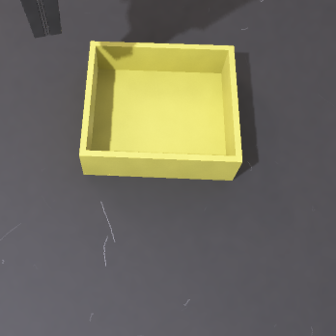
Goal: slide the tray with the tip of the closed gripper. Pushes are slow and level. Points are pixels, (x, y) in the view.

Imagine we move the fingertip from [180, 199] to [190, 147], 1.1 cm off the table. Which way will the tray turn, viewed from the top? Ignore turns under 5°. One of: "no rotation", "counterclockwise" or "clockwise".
counterclockwise
